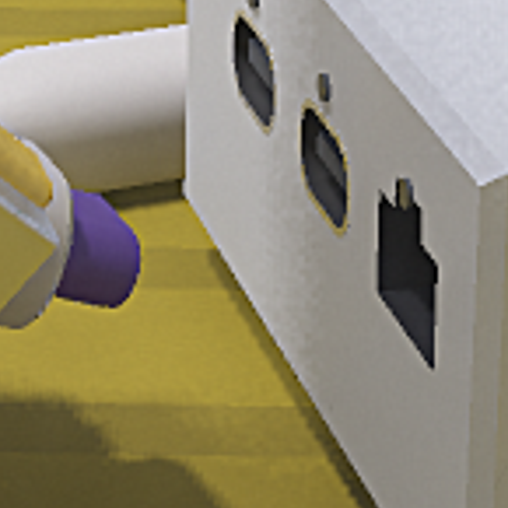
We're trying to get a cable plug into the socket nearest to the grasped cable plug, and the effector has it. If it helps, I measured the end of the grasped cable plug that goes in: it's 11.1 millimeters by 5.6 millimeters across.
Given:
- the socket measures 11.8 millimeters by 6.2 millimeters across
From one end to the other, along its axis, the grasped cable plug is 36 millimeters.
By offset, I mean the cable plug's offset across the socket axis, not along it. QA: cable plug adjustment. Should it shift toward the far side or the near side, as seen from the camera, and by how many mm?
Near side, 2.8 mm

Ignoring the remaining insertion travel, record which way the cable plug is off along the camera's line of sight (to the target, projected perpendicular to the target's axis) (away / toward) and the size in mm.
Away, 2.8 mm

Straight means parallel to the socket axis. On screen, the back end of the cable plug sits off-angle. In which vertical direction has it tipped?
Up

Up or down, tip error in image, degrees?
Down 14°

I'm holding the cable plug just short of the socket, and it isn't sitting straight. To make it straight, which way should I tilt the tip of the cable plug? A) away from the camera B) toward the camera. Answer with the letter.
B

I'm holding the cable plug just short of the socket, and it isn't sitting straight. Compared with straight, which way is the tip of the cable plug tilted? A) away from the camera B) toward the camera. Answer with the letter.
A

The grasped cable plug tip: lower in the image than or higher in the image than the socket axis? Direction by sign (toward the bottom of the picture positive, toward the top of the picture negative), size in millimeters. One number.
4.8

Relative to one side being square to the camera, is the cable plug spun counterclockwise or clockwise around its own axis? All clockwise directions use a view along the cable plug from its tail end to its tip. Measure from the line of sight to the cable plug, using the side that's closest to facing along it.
Clockwise
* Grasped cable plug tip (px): (107, 251)
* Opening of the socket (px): (324, 166)
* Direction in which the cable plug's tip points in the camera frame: [0.90, 0.23, 0.37]
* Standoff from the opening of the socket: 15.2 mm
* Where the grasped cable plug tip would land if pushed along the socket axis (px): (319, 235)
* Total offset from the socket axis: 5.5 mm
